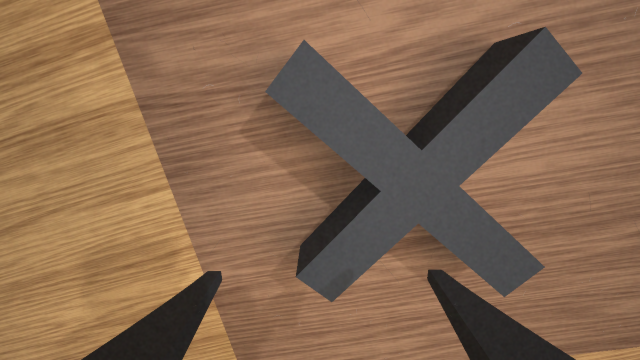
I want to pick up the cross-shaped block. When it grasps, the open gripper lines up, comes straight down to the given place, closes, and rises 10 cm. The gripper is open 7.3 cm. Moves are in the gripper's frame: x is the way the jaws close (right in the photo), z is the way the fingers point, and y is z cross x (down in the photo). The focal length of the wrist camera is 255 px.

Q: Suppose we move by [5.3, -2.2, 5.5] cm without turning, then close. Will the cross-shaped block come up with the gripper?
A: Yes.
